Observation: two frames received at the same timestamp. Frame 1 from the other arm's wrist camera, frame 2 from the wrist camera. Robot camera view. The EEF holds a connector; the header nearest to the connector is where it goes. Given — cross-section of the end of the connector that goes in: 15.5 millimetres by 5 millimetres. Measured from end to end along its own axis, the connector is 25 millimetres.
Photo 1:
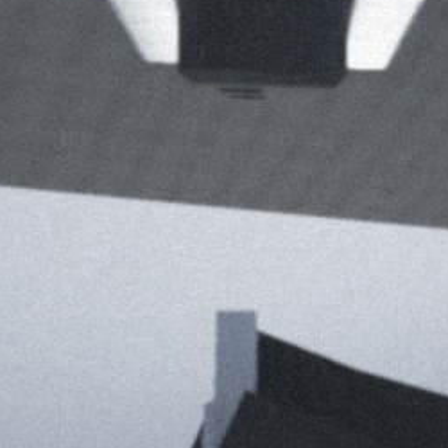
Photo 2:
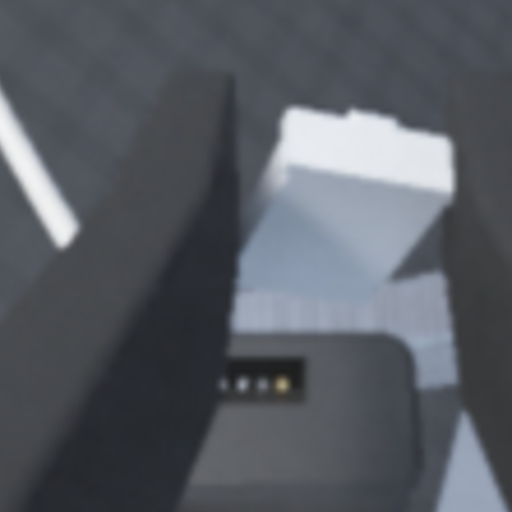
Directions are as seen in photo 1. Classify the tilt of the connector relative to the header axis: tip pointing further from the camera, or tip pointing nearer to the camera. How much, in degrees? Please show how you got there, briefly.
If it were straight, the connector would be seen about 101° from end-on
It's seen about 86° from end-on
Its tail end leans 101 - 86 = 15° nearer to the camera, so its tip points further from the camera
=> 15° further

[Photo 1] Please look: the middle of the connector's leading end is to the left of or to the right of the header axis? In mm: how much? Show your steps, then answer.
Tip at (237, 314), header at (241, 90)
Gap along the axis ≈ 28.8 mm
Pushed straight in, it lands at (239, 89)
Its miss has a component of 2.1 px to the left
Scale that way ≈ 7.8 px/mm
Offset = 2.1 / 7.8 = 0.3 mm
=> 0.3 mm left

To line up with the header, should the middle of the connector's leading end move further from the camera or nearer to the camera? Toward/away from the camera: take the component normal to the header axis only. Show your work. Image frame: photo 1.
Photo 1: tip at (237, 314), header at (241, 90)
Photo 2: tip at (295, 273), header at (242, 380)
Let g be the gap along the axis, d the offset away from photo 1's camera, and s the offset to the right in photo 1
s ≈ -0.3 mm
In photo 1 it looks 28.6 mm out along the axis: 1.0 g + 0.03 d = 28.6
In photo 2 it looks 5.5 mm across the axis (right is positive): -1.0 d - 0.07 s = 5.5
Solving: g = 28.8 mm, d = -5.5 mm
=> Further
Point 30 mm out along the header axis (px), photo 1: (239, 315)
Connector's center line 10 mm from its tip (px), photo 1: (235, 391)
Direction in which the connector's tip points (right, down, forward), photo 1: [0.01, -0.99, 0.11]
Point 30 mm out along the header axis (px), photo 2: (244, 269)
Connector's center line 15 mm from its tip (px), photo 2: (341, 205)
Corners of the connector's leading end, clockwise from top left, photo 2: (227, 240), (363, 262), (364, 307), (223, 285)
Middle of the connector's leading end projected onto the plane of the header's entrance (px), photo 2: (287, 379)

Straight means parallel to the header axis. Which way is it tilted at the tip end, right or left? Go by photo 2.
left

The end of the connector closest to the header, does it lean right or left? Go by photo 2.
It leans left.
